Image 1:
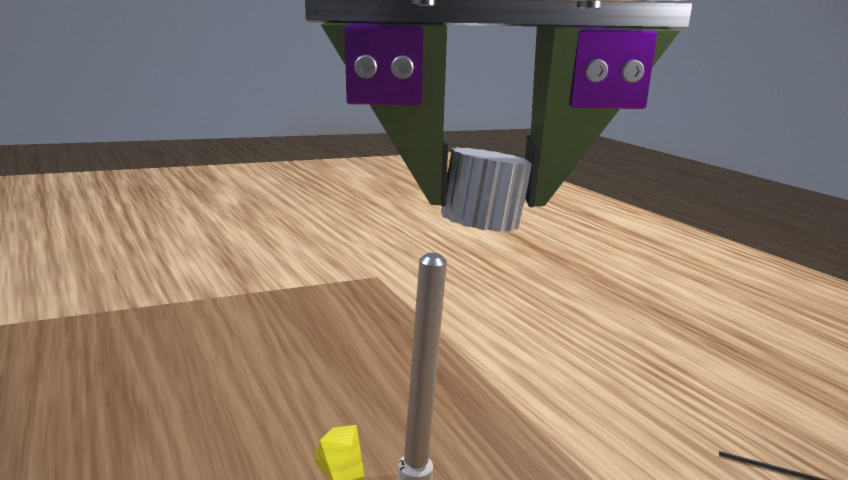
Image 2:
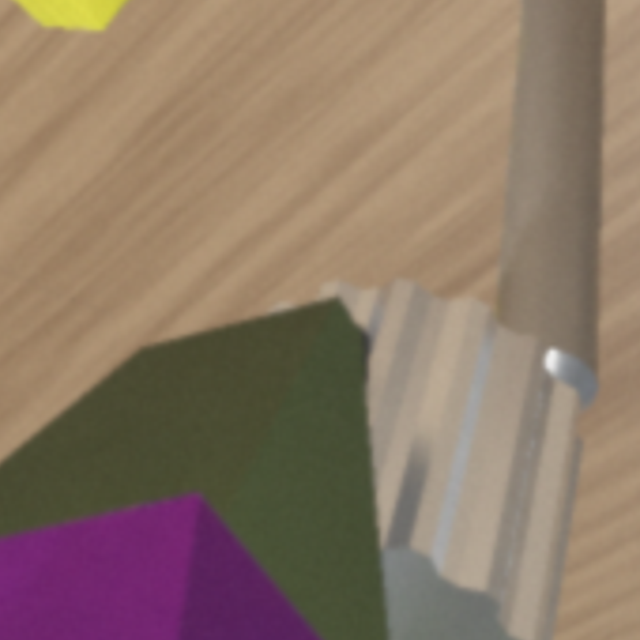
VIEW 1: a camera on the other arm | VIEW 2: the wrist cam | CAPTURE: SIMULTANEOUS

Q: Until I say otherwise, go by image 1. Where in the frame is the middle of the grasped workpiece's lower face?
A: (479, 220)

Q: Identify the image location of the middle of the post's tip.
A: (433, 255)

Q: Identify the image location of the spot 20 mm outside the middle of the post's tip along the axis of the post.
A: (440, 179)

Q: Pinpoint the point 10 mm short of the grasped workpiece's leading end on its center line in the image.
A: (486, 182)

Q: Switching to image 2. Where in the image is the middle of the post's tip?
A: (542, 402)

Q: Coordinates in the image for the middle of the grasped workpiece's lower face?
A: (407, 410)

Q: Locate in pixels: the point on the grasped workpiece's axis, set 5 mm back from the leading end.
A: (389, 476)

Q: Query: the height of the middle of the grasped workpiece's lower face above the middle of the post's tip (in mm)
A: 9

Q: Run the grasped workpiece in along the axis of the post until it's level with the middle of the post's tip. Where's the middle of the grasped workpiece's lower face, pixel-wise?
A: (422, 297)

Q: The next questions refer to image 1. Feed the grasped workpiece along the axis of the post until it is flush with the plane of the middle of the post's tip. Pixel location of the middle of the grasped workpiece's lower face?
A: (476, 253)

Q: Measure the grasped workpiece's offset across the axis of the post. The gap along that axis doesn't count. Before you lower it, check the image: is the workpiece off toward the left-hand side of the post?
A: No

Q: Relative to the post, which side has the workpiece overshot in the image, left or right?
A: Right

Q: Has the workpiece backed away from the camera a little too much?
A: Yes

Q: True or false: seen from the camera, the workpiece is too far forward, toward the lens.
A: False

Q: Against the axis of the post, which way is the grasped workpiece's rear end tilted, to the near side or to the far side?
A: far side

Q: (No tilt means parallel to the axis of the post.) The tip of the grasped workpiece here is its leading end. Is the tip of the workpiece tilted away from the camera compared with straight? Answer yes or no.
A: no

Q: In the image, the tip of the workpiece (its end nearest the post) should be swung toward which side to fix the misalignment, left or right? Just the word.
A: right

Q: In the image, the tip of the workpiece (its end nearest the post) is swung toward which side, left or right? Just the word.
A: left
